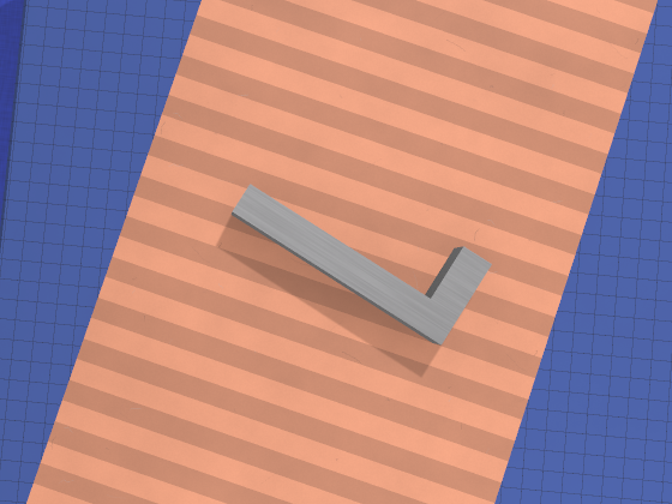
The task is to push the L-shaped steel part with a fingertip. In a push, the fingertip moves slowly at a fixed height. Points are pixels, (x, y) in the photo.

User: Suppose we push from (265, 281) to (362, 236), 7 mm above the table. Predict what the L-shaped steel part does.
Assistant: It slides, and turns clockwise by about 25° (seen from above).
